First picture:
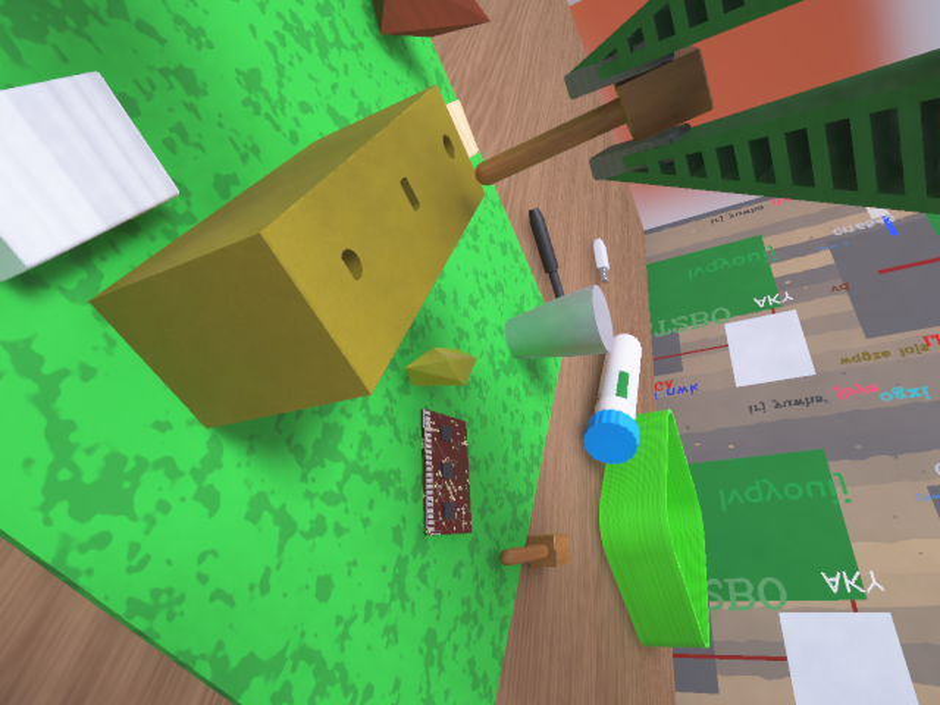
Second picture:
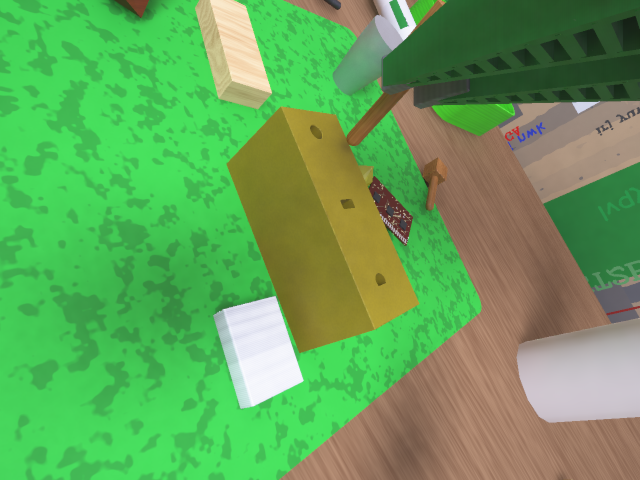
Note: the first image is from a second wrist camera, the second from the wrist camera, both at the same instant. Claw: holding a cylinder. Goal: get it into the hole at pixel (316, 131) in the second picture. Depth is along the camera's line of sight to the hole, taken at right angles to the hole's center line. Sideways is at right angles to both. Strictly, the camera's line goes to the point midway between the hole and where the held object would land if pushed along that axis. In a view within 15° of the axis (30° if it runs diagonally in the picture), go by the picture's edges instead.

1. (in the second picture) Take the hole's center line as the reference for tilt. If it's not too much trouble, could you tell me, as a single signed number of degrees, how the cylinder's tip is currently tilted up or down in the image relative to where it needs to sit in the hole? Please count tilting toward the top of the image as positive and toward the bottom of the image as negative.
-9°
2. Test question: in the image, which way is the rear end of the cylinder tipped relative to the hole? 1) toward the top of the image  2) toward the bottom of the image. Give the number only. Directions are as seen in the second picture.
1
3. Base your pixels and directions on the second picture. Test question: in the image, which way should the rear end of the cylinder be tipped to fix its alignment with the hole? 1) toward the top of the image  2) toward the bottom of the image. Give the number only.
2
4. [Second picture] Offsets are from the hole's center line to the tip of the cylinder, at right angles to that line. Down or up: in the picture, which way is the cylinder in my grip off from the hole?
down
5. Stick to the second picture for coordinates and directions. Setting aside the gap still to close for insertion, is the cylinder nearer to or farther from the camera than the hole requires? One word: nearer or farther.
farther
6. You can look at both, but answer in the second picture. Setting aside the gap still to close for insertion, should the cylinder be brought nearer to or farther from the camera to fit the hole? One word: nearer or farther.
nearer
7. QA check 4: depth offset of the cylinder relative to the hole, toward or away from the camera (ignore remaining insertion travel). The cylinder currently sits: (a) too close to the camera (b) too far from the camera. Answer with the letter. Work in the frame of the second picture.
b
